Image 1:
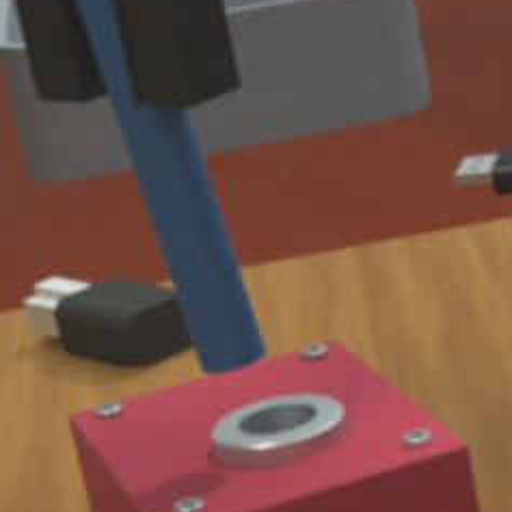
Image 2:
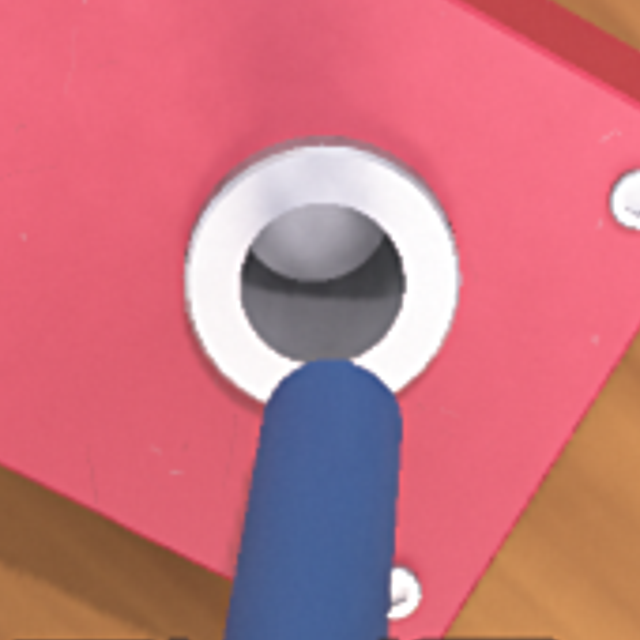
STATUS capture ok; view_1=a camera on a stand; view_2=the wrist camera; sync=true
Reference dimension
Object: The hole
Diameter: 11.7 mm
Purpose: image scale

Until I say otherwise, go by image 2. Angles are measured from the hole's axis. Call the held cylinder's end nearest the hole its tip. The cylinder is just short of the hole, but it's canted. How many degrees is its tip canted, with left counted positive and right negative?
-5°
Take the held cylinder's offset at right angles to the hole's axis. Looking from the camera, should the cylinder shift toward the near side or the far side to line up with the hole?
Near side
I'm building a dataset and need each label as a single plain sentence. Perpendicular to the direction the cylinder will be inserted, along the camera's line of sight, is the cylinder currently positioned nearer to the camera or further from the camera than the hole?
It is positioned further from the camera.
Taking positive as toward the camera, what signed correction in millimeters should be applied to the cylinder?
+6.0 mm
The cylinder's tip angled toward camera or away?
toward
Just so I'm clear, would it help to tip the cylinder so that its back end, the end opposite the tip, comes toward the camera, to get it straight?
Yes
